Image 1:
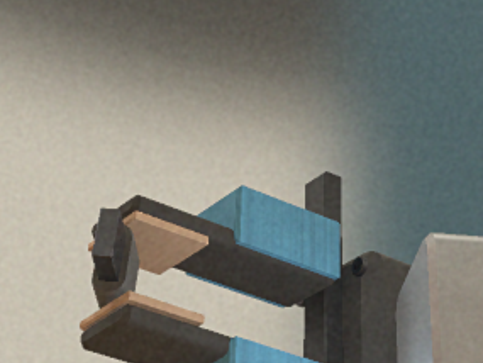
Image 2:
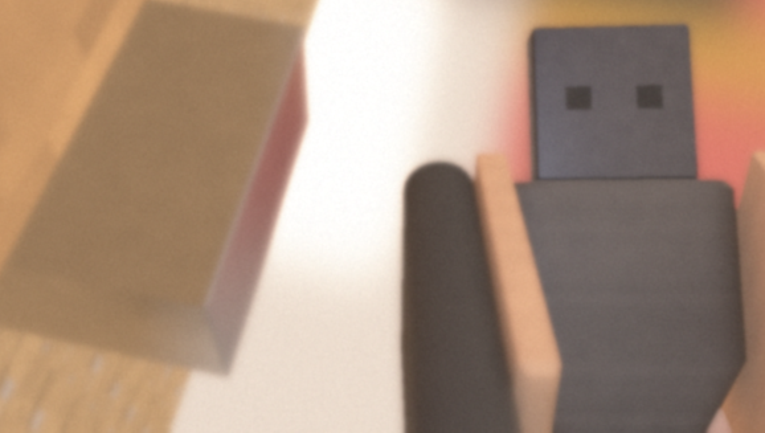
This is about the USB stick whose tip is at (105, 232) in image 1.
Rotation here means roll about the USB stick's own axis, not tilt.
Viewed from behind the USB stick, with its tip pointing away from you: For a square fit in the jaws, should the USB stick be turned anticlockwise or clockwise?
Clockwise

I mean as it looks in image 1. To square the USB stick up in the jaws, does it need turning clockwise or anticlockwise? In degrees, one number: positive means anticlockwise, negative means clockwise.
+4
